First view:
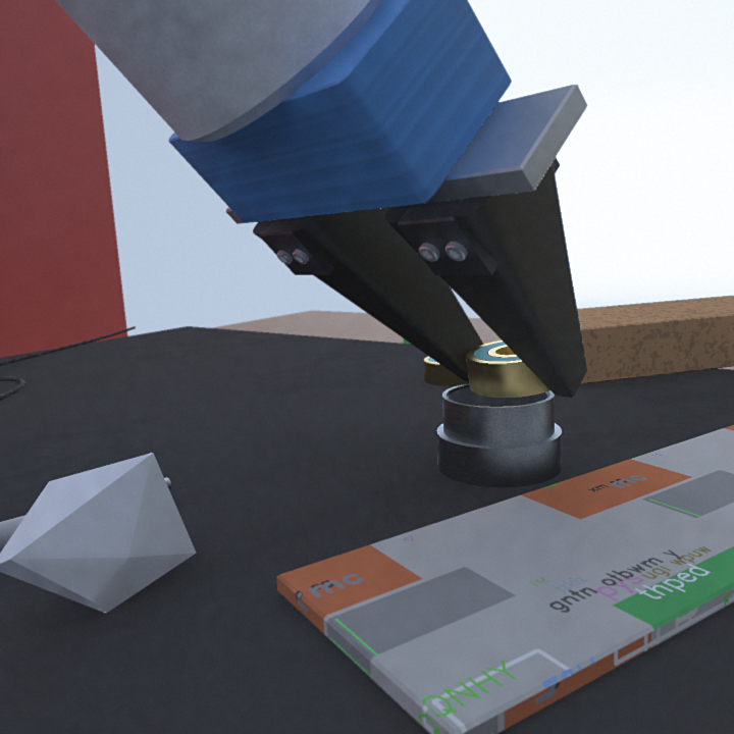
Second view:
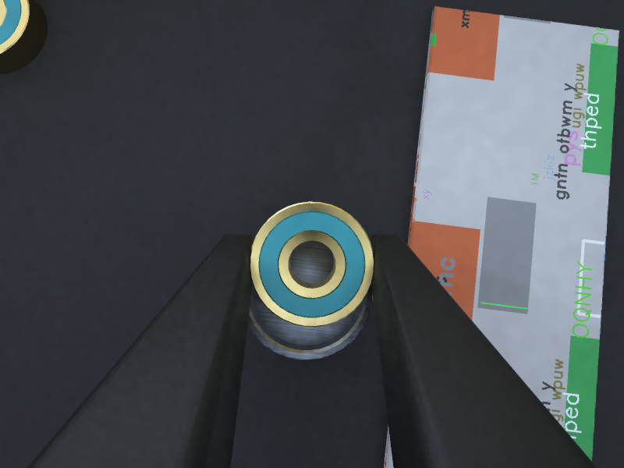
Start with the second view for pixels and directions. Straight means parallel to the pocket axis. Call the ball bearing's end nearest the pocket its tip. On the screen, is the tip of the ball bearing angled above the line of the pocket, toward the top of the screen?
Yes
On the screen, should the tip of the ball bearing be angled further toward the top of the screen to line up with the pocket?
No
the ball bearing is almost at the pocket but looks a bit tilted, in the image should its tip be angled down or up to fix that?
its tip should be angled down.
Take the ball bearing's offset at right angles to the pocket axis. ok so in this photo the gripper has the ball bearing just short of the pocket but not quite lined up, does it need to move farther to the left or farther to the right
farther to the left
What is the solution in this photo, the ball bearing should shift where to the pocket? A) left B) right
A
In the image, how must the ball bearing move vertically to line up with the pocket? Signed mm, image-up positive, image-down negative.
-7.5 mm
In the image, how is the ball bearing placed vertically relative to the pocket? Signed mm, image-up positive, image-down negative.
+7.5 mm
